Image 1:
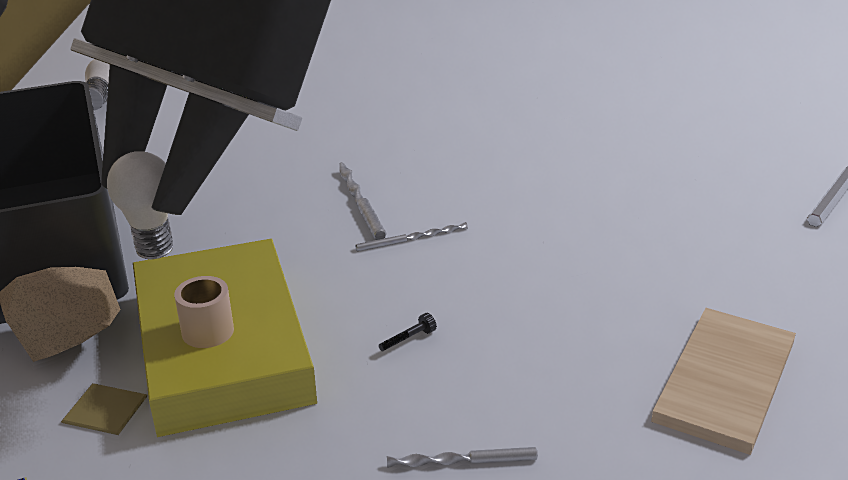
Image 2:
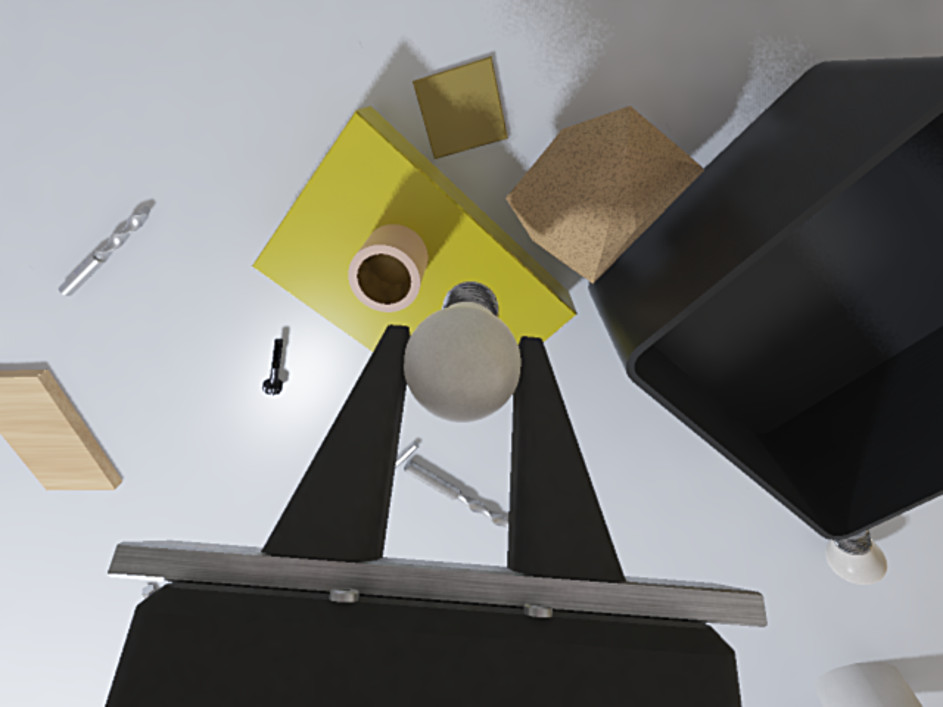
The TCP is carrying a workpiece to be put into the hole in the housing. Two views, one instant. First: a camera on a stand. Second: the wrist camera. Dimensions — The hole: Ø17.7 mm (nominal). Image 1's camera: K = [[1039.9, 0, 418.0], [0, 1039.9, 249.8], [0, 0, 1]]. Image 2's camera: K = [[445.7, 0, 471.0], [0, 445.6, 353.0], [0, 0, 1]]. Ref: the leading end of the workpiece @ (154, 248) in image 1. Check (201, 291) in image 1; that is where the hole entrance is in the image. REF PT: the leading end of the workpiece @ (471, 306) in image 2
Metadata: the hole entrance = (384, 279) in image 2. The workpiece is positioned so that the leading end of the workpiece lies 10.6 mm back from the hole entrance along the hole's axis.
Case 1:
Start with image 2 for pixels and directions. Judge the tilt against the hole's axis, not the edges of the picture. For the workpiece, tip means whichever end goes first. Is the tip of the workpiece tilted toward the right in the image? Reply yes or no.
yes
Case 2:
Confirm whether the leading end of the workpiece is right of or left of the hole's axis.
Right
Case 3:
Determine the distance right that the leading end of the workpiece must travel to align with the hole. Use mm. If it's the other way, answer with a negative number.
-28
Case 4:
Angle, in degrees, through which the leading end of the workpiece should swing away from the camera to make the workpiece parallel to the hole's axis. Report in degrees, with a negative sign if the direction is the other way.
-2.2
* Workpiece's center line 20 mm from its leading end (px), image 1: (146, 212)
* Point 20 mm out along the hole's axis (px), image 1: (194, 253)
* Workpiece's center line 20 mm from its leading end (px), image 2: (466, 335)
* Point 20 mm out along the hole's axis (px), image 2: (370, 307)
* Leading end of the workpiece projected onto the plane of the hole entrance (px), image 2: (472, 291)
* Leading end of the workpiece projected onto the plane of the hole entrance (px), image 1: (158, 268)
